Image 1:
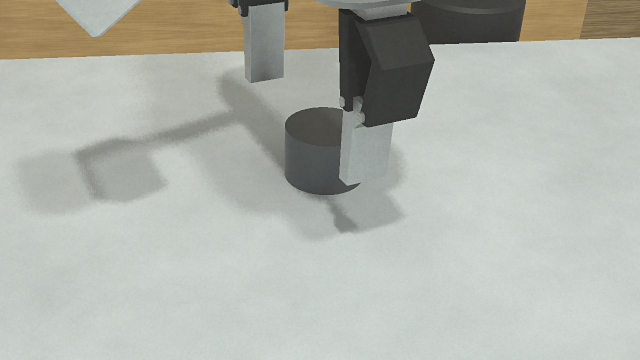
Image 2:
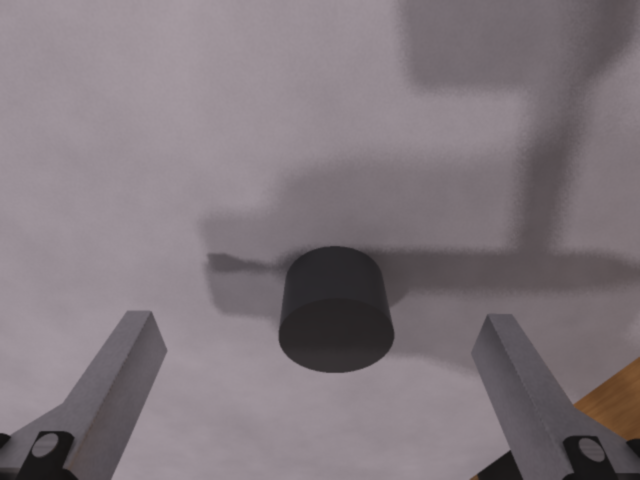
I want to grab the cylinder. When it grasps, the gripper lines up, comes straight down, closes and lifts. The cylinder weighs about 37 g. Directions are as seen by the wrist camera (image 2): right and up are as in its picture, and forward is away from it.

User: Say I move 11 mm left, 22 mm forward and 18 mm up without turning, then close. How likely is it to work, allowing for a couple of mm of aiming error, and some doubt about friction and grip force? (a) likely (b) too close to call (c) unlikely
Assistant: b

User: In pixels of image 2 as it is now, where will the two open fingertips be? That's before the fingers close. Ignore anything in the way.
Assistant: (156, 271) and (423, 273)

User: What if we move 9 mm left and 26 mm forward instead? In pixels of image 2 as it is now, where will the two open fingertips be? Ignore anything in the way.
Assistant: (167, 314) and (425, 317)

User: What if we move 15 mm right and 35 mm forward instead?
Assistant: (232, 310) and (475, 312)
